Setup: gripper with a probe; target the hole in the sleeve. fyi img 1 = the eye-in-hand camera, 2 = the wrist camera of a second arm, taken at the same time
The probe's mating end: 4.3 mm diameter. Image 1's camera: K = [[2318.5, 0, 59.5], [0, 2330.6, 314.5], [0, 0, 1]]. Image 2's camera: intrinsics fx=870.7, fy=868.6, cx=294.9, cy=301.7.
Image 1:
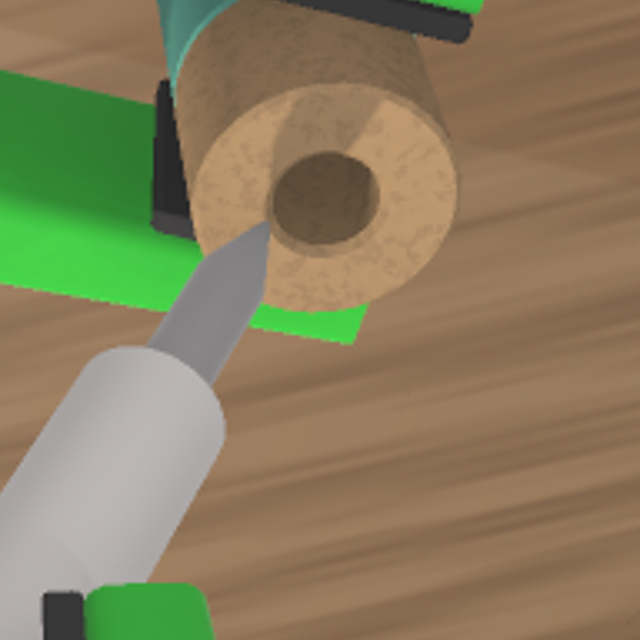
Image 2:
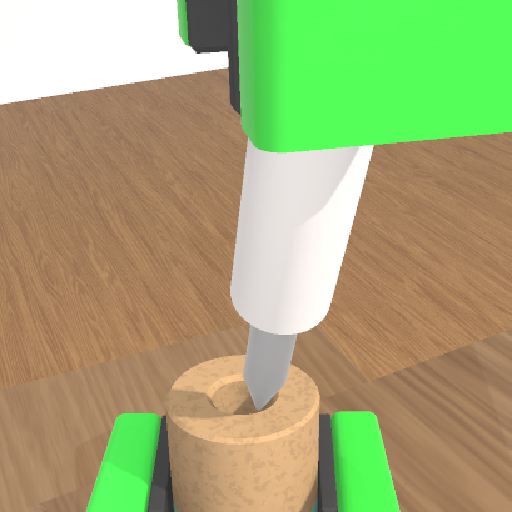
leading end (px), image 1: (265, 225)
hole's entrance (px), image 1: (327, 205)
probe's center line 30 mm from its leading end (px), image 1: (73, 536)
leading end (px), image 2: (258, 407)
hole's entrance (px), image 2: (242, 393)
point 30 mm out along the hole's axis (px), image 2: (234, 116)
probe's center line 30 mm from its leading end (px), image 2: (297, 206)
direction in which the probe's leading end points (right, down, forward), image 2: [-0.13, 0.60, 0.79]
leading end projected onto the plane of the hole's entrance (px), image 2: (258, 412)
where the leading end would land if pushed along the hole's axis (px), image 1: (264, 219)
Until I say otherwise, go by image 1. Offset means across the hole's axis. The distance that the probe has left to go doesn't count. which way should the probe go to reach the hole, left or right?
right
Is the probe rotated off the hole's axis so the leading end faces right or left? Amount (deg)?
right, 25 deg
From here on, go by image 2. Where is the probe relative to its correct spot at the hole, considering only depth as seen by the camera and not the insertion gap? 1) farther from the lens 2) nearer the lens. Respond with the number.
2
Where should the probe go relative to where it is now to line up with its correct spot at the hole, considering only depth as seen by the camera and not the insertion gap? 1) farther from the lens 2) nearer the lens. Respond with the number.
1
